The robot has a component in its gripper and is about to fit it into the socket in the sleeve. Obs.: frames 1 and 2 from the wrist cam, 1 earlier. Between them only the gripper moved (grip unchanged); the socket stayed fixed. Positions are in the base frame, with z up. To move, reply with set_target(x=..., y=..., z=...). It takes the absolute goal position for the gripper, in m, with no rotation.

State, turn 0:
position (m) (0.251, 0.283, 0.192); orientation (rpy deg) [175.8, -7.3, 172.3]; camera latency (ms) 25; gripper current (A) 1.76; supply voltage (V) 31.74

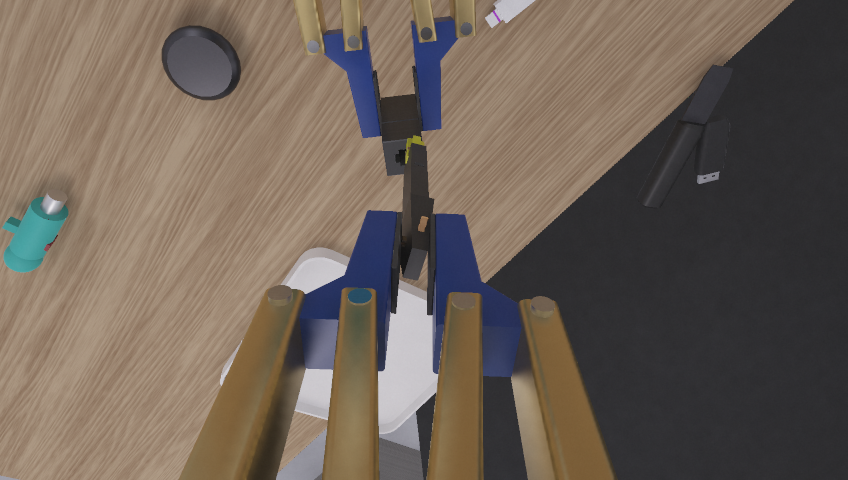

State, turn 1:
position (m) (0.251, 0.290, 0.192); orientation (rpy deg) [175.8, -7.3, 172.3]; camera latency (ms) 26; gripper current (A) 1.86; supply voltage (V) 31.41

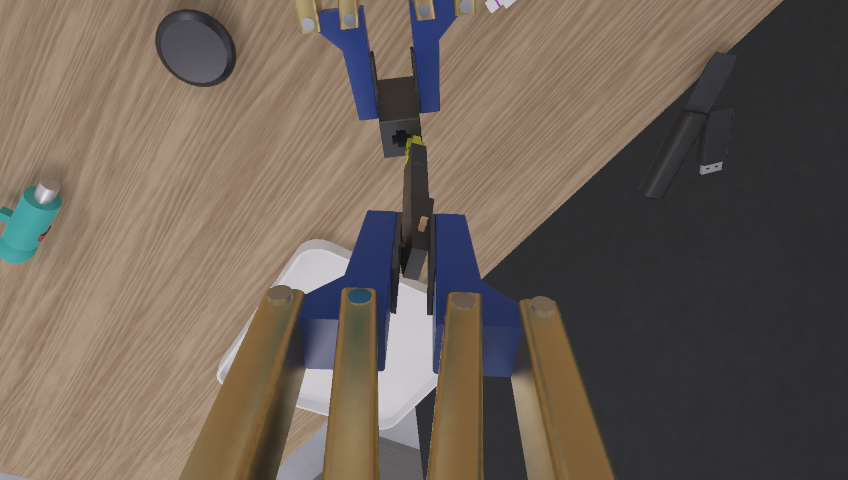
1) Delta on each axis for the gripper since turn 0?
(0.000, 0.007, 0.000)
